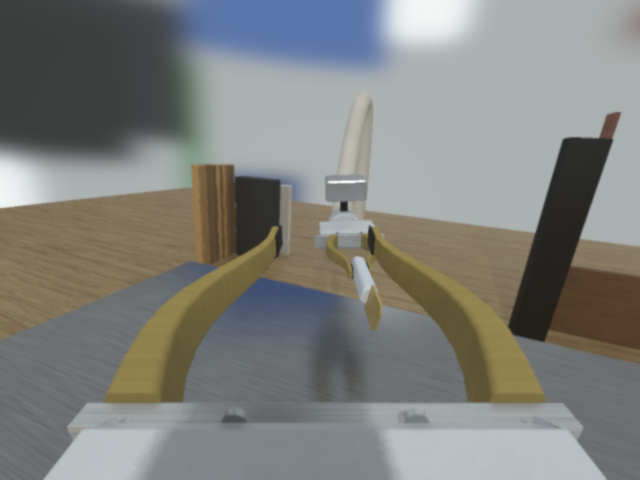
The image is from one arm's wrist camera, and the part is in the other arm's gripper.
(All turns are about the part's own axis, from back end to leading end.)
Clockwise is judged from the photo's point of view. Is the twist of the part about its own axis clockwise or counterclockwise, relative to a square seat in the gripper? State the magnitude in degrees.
clockwise, 16°
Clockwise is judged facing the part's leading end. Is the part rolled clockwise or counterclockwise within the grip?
clockwise
